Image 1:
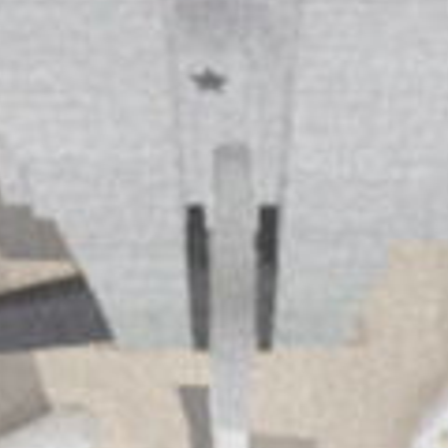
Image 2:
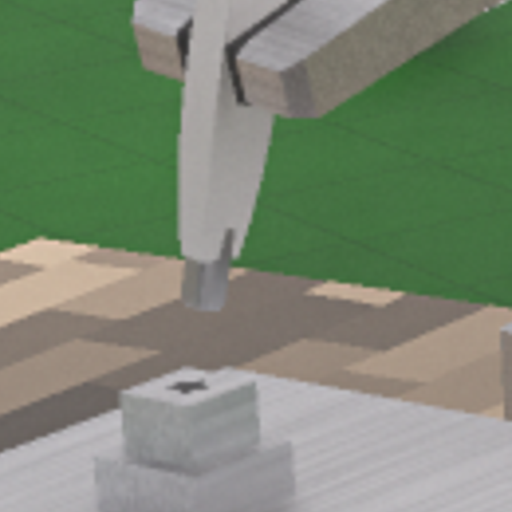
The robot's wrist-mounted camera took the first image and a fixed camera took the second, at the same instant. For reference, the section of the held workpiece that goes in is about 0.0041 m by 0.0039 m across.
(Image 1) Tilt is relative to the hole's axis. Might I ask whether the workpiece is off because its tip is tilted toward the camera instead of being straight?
No
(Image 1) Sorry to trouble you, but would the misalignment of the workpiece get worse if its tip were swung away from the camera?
Yes
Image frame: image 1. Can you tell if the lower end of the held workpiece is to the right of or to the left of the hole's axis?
right
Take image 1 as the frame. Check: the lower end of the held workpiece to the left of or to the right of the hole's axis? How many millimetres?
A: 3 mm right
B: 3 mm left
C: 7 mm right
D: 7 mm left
A
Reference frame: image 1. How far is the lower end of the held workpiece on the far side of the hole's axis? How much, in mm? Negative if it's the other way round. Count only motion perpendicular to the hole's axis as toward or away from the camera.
0
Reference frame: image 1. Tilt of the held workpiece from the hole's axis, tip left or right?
left
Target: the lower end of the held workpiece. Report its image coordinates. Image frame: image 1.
(232, 147)
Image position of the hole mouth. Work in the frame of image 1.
(209, 81)
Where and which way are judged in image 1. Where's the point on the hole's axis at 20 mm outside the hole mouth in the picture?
(184, 234)
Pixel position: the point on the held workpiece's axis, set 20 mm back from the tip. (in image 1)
(232, 289)
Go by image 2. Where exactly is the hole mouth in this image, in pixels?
(188, 386)
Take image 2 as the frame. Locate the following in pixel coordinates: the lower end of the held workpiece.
(202, 308)
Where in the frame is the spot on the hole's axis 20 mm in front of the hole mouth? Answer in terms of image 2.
(172, 171)
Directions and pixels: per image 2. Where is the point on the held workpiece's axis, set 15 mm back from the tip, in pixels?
(224, 144)
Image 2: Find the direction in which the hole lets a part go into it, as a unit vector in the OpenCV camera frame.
[0.07, 0.94, 0.34]
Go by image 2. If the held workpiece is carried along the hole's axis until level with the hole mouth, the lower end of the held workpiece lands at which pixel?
(209, 394)
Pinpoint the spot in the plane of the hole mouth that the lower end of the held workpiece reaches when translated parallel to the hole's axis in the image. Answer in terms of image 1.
(241, 88)
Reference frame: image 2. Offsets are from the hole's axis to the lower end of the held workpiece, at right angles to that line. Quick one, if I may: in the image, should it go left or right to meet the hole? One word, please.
left
